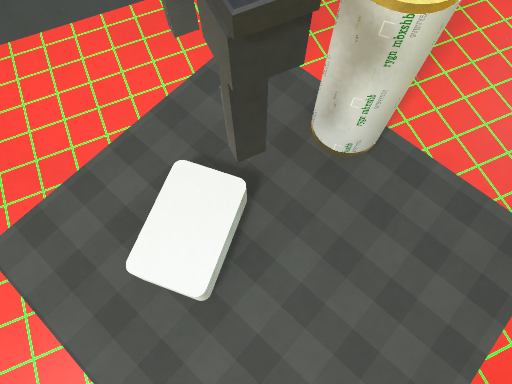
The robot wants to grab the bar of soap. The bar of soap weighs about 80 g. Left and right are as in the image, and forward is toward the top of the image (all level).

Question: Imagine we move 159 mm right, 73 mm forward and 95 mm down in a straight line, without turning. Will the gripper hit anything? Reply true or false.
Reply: true
